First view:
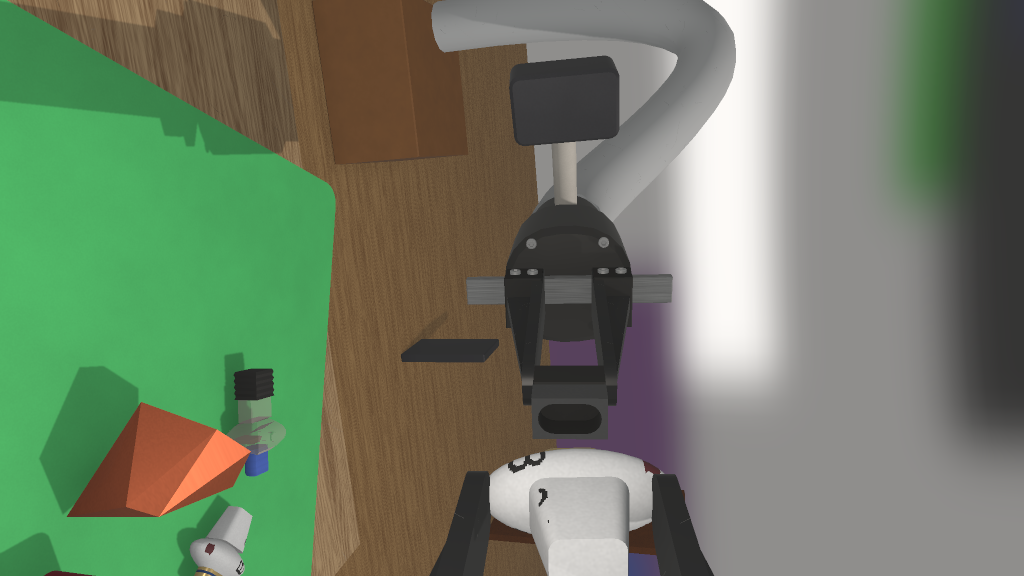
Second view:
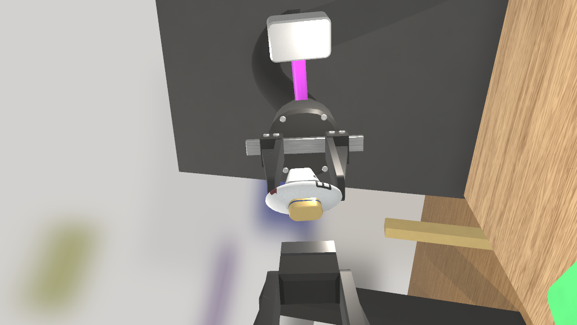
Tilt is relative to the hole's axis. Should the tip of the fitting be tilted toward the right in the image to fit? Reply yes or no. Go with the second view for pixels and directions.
no
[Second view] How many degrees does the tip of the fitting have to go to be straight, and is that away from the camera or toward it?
9.5°, toward the camera
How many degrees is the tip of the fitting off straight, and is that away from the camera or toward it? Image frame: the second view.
9.5°, away from the camera
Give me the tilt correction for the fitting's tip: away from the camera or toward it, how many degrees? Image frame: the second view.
Toward the camera, 9.5°
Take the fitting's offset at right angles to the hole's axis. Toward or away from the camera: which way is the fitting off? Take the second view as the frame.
Toward the camera
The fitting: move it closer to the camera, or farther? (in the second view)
Farther
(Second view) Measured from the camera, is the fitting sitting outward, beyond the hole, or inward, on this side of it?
Inward
